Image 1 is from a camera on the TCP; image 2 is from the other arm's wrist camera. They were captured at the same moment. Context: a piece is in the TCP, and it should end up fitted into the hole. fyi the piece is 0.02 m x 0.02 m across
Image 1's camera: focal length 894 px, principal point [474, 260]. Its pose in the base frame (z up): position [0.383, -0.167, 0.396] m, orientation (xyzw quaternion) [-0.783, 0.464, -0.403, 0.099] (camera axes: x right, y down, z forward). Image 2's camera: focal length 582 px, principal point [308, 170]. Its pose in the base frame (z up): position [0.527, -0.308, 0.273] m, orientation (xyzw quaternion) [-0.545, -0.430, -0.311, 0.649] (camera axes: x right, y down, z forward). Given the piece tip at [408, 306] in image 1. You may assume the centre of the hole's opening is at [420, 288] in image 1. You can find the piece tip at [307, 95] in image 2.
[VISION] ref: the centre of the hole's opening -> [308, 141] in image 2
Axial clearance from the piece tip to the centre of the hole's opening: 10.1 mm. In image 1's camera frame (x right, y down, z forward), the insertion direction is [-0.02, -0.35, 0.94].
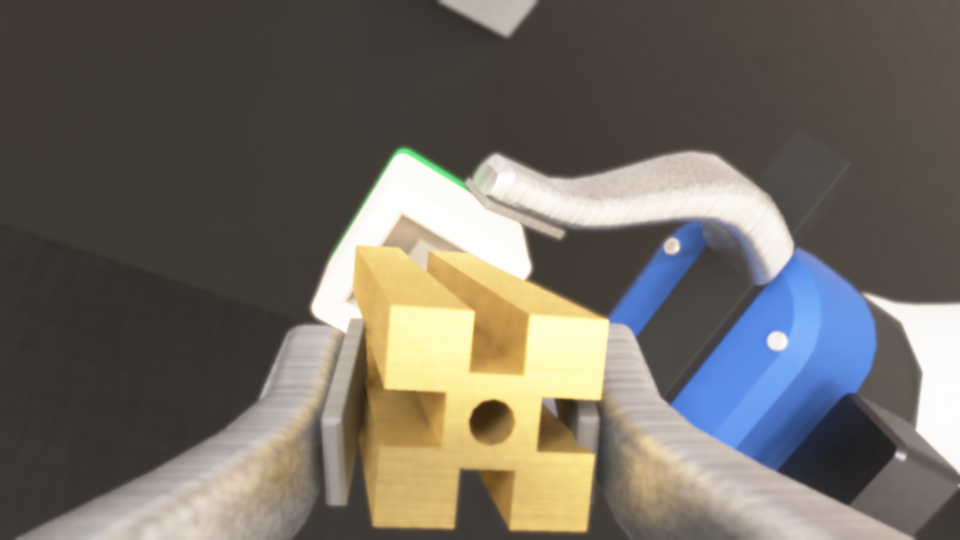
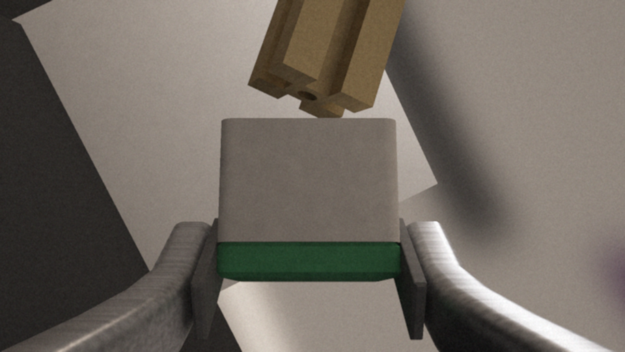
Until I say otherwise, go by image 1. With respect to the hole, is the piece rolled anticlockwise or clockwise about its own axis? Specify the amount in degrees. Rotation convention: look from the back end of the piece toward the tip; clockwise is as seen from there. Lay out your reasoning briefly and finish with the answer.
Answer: Across its tip, its midline runs from [350, 302] to [465, 309]
Matched to the hole, that would run from [358, 277] to [457, 334]
So it's rolled about 26° anticlockwise
So: 26° anticlockwise
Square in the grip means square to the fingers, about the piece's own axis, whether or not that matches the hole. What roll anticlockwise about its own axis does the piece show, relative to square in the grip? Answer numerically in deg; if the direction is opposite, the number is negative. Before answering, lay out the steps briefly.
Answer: Across its tip, its midline runs from [350, 302] to [465, 309]
Square in the fingers, that would run from [350, 307] to [465, 304]
So it's rolled about 5° clockwise
So: -5
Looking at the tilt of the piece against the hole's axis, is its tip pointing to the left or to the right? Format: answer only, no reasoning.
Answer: left
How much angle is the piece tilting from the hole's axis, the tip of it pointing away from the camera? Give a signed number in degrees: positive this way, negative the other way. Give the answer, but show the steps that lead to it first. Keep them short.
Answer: Tip at [408, 306]
50 mm back along its center line: [450, 364]
If it were straight, that would be at [386, 469]
The difference has a component of 100.9 px nearer to the camera
At about 7.27 px/mm, that's 100.9 / 7.27 = 13.9 mm
Its back end leans asin(13.9 / 50) = 16° that way, so its tip points further from the camera
So: +16
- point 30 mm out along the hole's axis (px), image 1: [412, 361]
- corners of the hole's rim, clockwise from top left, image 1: [401, 215], [497, 271], [438, 356], [344, 304]
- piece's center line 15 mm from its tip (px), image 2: [329, 30]
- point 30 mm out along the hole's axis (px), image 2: [308, 1]
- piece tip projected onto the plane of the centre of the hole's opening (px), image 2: [307, 143]
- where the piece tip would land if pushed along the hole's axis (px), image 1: [411, 284]
